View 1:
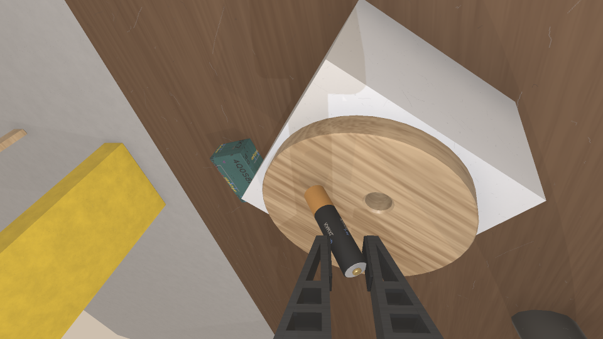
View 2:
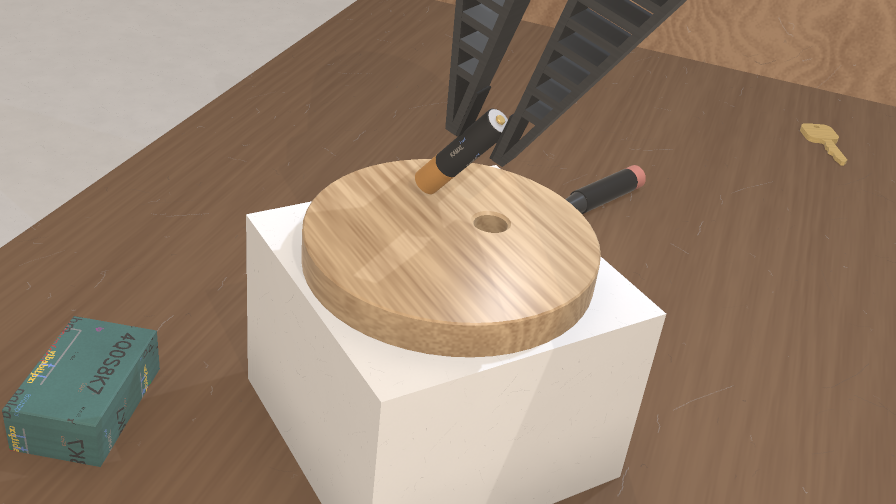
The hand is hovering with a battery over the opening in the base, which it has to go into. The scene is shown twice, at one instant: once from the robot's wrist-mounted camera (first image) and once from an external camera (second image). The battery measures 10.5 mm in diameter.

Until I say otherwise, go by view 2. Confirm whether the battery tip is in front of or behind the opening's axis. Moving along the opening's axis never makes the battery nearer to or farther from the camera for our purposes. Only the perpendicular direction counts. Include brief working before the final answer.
View 2: tip at (425, 182), opening at (491, 221)
View 1: tip at (313, 192), opening at (378, 203)
Let g be the gap along the axis, d the offset away from view 2's camera, and s the offset to the right in view 2
s ≈ -25.9 mm
In view 2 it looks 10.9 mm out along the axis: 0.85 g + 0.52 d + 0.02 s = 10.9
In view 1 it looks 0.6 mm out along the axis: 0.75 g - 0.6 d - 0.29 s = 0.6
Solving: g = 3.6 mm, d = 16.0 mm
Final answer: Behind
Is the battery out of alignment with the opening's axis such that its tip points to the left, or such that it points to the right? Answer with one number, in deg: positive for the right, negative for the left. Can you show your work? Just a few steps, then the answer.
Tip at (425, 182)
30 mm back along its center line: (474, 141)
If it were straight, that would be at (433, 110)
The difference has a component of 45.1 px to the right
At about 2.79 px/mm, that's 45.1 / 2.79 = 16.2 mm
Its tail end leans asin(16.2 / 30) = 33° that way, so its tip points to the left
Final answer: -33
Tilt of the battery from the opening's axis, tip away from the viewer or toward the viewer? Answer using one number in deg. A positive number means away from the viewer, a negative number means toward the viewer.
19
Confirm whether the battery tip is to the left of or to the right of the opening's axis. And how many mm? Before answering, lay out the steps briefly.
Tip at (425, 182), opening at (491, 221)
Gap along the axis ≈ 3.6 mm
Pushed straight in, it lands at (424, 190)
Its miss has a component of 69.6 px to the left
Scale that way ≈ 2.69 px/mm
Offset = 69.6 / 2.69 = 25.9 mm
Final answer: 25.9 mm left
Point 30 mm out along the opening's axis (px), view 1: (368, 257)
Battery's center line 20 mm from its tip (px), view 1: (330, 223)
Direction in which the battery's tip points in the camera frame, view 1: [-0.34, -0.64, 0.69]
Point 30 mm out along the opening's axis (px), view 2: (501, 149)
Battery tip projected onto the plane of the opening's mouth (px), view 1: (315, 187)
